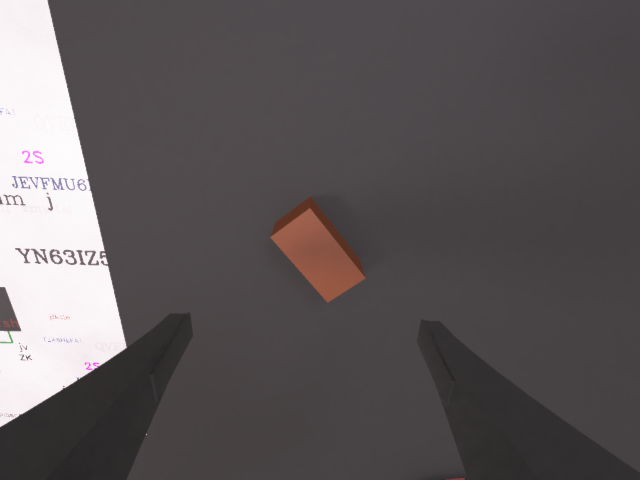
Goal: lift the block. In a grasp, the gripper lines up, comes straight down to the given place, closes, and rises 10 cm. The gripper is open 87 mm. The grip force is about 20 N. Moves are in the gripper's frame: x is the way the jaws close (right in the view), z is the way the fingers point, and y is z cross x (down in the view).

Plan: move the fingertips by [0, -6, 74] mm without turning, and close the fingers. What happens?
It's held firmly, and lifts cleanly.

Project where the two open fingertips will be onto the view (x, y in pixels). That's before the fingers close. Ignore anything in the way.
[235, 237] and [383, 243]

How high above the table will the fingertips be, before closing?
7 mm
